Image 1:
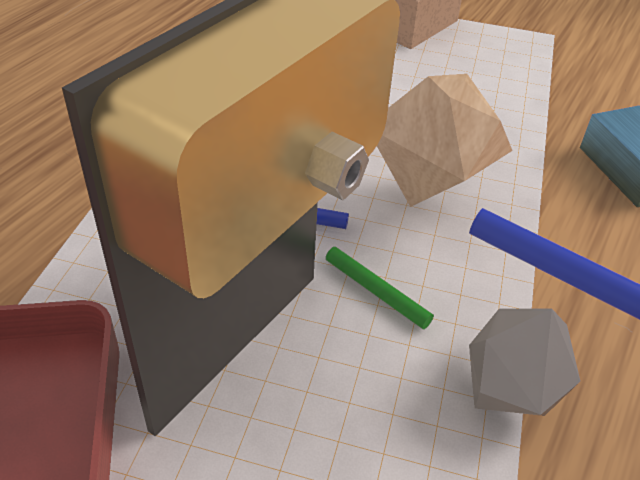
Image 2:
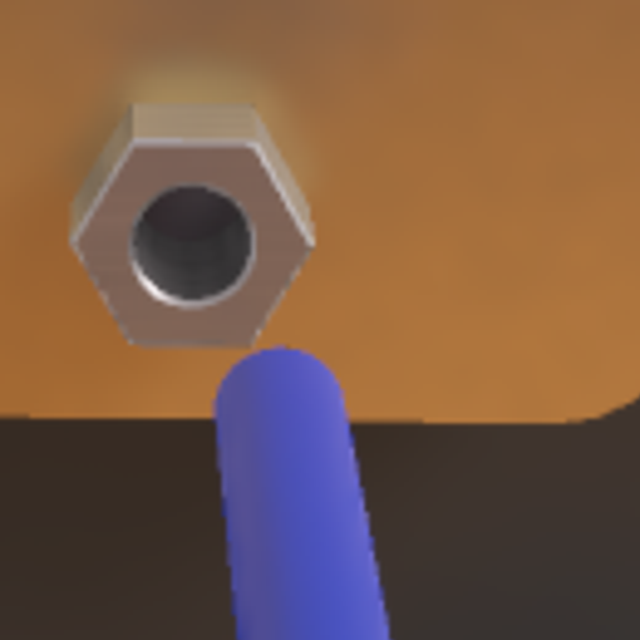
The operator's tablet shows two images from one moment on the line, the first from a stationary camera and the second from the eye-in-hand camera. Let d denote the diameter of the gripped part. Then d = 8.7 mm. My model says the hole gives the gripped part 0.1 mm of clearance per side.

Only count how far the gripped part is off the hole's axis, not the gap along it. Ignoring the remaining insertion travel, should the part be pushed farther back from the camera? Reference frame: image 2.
No.
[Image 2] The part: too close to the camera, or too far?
Too far
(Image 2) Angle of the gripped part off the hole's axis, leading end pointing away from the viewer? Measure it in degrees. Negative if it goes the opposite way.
-2
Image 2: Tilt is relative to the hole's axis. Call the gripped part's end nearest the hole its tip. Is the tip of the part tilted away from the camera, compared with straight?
No
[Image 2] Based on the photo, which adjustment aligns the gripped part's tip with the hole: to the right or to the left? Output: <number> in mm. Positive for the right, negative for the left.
-5
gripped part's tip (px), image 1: x=476, y=221
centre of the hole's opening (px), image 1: x=353, y=174
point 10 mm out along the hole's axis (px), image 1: x=380, y=187
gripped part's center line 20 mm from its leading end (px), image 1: x=538, y=252
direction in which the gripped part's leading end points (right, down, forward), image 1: [-0.82, -0.45, 0.36]
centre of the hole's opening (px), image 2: x=192, y=245
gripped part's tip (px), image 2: x=279, y=409
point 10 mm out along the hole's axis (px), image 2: x=194, y=280
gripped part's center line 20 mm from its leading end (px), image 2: x=295, y=516
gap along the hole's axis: 41 mm
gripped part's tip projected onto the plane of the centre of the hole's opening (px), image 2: x=260, y=251
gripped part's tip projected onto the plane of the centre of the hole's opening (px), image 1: x=362, y=166
